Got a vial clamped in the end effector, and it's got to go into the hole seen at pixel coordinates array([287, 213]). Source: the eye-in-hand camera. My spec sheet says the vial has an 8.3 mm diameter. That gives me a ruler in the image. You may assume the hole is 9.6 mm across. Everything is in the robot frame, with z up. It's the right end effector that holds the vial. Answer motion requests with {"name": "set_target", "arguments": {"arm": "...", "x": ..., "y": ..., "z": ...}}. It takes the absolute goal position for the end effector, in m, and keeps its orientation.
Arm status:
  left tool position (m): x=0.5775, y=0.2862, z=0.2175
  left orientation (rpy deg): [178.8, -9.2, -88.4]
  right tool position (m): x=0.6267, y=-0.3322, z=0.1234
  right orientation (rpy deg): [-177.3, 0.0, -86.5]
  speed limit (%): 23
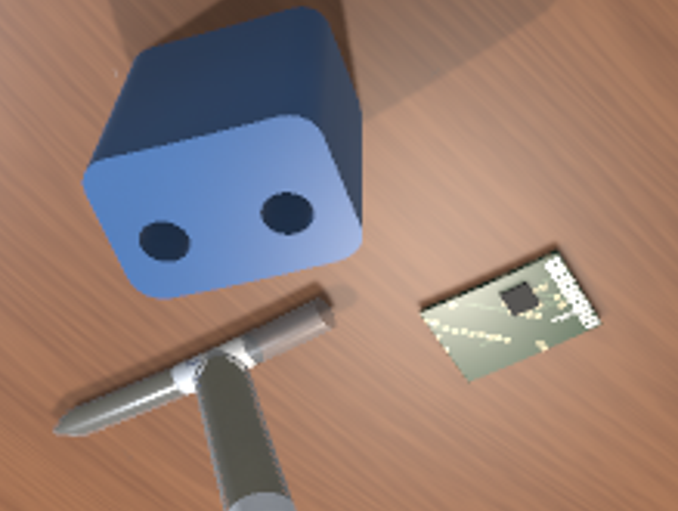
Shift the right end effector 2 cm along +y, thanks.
{"name": "set_target", "arguments": {"arm": "right", "x": 0.6267, "y": -0.3122, "z": 0.1234}}
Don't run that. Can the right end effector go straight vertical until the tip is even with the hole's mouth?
{"name": "set_target", "arguments": {"arm": "right", "x": 0.6267, "y": -0.3322, "z": 0.0856}}
